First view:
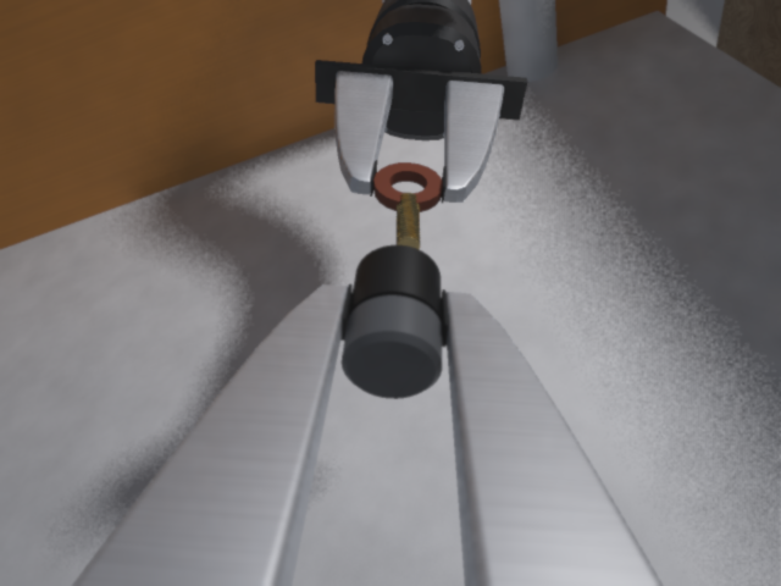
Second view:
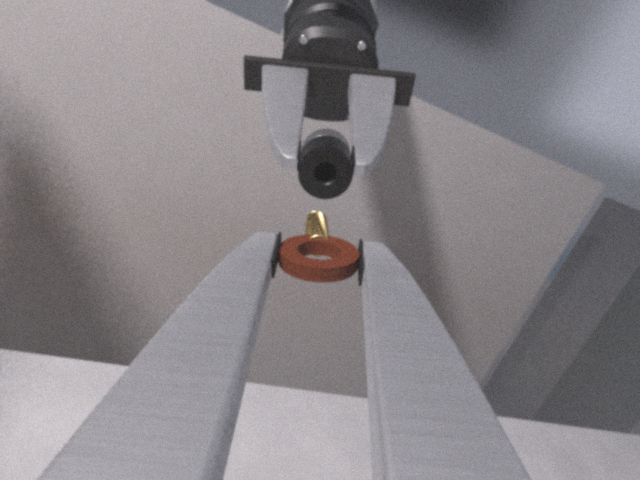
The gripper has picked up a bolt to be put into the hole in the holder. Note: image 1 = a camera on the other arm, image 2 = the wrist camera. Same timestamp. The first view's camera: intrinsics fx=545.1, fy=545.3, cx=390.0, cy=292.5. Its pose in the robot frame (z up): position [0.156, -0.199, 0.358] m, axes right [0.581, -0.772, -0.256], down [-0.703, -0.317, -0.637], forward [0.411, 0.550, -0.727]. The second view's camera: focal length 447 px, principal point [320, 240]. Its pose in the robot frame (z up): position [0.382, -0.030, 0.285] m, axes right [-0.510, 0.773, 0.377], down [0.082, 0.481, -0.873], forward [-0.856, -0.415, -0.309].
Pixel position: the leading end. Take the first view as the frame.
[407, 247]

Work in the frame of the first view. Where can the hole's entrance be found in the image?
[398, 279]

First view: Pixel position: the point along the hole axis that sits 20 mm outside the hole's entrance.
[401, 235]

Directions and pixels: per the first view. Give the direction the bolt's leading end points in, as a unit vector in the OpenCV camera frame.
[-0.02, 0.72, -0.69]

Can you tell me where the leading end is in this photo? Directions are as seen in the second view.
[316, 220]

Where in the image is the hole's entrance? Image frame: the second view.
[325, 173]

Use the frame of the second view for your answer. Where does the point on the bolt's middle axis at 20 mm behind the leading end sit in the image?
[317, 241]

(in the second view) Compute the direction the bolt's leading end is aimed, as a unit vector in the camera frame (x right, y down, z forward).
[-0.03, -0.39, 0.92]

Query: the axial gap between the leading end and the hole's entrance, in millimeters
26.7

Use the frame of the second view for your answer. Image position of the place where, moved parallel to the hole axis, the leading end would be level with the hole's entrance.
[317, 193]

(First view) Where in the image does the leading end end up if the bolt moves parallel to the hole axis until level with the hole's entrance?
[404, 304]

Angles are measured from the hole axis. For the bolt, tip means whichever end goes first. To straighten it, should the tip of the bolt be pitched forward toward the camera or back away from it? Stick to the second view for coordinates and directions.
The tip should be pitched forward toward the camera.

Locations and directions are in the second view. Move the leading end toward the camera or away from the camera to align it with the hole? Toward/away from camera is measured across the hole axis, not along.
toward

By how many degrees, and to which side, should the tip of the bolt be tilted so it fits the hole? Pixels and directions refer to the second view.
2.4° to the right

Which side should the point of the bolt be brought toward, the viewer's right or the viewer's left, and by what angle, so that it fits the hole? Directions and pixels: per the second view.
The viewer's right, 2.4°
